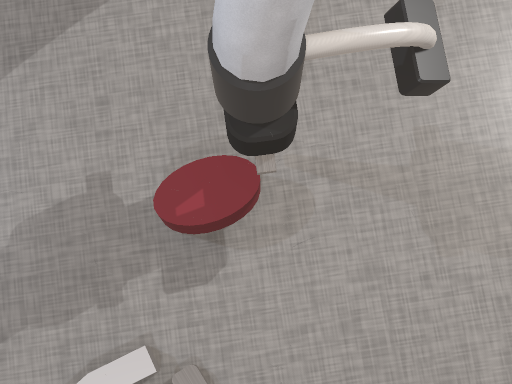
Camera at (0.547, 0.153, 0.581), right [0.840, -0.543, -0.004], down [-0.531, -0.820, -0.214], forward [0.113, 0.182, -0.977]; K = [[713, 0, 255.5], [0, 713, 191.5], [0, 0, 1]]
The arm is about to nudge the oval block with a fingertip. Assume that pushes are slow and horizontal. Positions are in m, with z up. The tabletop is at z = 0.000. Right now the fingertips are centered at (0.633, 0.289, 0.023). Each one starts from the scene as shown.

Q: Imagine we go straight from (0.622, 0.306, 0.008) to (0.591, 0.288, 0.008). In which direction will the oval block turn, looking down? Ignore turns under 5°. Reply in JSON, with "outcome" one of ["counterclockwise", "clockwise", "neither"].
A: {"outcome": "neither"}

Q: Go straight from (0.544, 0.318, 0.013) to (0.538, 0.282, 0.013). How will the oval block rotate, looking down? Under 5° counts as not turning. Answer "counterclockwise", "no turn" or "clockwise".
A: counterclockwise

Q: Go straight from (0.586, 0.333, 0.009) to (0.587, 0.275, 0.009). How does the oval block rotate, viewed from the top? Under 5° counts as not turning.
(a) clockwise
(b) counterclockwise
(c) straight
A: a

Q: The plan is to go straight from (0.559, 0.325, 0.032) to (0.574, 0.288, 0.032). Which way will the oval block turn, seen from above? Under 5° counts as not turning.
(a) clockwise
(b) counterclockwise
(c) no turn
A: c

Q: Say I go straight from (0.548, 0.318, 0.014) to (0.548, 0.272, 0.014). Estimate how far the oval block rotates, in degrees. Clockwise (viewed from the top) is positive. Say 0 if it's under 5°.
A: -34

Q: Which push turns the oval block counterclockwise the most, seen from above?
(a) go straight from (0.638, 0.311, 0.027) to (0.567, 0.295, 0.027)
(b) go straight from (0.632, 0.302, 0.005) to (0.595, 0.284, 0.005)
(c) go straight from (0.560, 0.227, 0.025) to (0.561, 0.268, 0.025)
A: (a)
